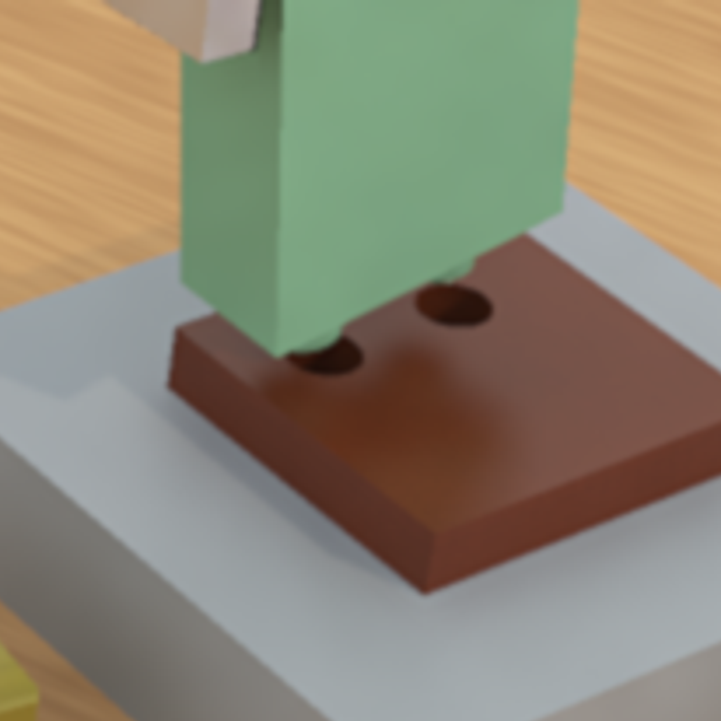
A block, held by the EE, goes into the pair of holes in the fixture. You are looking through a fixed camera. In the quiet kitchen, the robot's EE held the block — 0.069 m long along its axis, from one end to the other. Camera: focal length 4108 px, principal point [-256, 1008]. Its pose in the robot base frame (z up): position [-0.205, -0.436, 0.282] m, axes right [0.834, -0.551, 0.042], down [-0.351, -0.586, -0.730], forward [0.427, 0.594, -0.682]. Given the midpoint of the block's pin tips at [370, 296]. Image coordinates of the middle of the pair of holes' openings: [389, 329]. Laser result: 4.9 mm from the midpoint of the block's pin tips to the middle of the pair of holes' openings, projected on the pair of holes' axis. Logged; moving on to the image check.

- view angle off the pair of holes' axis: 57°
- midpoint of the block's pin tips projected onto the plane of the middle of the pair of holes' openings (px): [364, 333]

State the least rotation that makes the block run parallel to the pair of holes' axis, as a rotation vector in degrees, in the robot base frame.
[0, 8, 0]
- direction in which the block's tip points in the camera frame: [0.08, 0.67, 0.73]

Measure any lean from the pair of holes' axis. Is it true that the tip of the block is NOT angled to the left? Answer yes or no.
yes

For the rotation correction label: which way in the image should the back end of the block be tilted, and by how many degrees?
Right, 6°
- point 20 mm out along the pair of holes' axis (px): [416, 175]
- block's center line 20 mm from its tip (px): [376, 149]

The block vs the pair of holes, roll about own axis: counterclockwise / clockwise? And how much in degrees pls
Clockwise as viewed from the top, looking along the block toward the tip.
0°
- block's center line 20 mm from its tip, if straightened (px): [397, 140]

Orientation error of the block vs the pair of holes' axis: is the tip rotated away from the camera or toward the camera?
away

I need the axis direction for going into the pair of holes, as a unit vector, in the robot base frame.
[0.00, 0.00, -1.00]

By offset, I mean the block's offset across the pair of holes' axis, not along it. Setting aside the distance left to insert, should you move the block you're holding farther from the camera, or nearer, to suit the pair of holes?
Farther

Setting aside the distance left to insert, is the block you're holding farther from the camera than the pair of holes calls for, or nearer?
Nearer
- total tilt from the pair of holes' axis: 8°
